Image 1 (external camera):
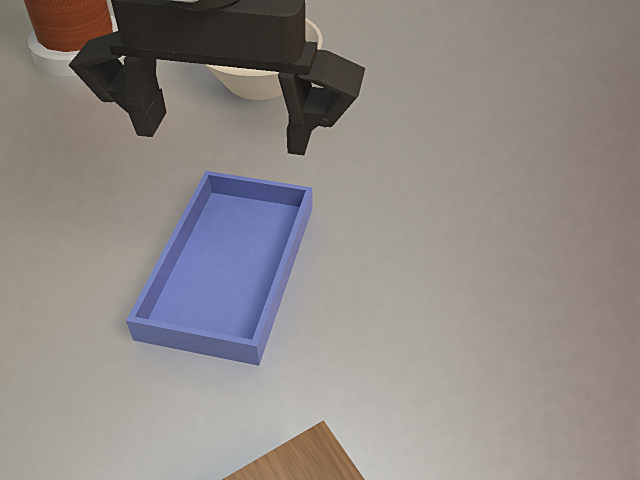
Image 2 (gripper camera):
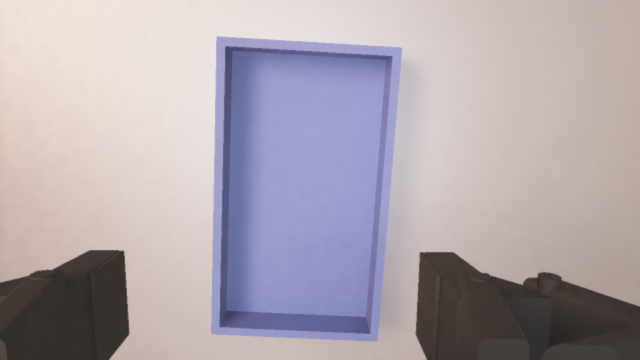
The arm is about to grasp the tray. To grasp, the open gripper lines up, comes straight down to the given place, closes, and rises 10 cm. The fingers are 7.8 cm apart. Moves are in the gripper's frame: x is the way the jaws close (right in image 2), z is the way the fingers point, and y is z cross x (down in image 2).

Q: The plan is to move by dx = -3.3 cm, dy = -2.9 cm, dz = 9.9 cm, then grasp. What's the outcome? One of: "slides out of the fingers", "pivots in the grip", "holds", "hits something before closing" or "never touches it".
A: holds

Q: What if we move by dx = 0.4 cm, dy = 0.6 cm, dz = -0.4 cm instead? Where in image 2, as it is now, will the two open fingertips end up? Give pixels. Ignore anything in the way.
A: (135, 321) and (433, 322)
